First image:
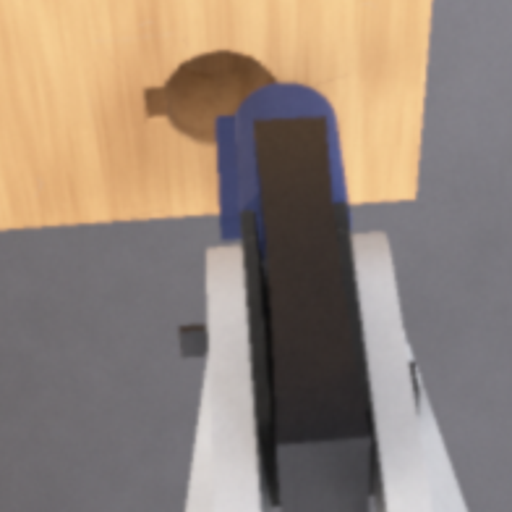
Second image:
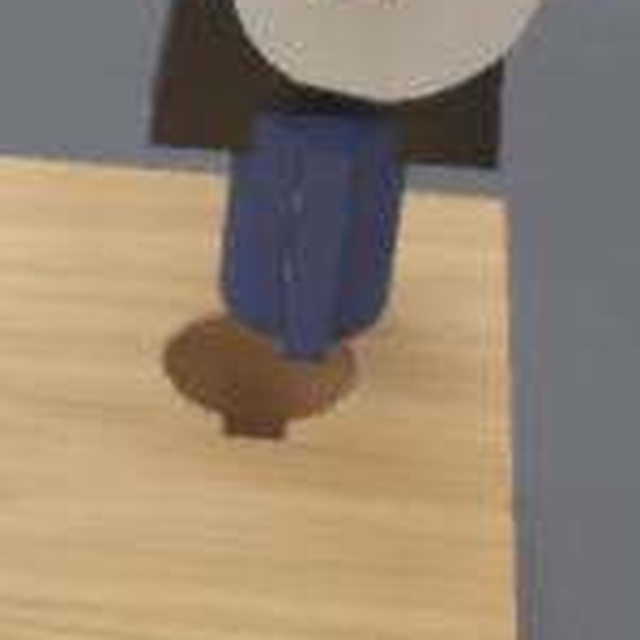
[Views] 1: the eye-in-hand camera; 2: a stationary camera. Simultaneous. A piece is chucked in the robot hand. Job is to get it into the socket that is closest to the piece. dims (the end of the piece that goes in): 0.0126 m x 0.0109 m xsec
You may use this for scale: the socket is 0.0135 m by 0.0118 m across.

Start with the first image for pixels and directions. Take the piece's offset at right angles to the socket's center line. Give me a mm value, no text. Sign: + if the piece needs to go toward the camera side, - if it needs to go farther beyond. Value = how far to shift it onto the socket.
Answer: 3
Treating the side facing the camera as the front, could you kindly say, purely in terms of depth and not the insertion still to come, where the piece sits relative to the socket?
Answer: Behind it
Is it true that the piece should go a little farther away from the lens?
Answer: No
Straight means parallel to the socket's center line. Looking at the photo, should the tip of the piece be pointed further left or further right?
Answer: It should be pointed further left.
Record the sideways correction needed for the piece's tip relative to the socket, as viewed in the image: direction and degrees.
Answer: Left, 3°
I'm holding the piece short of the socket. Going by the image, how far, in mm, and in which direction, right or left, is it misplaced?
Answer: 6 mm, right
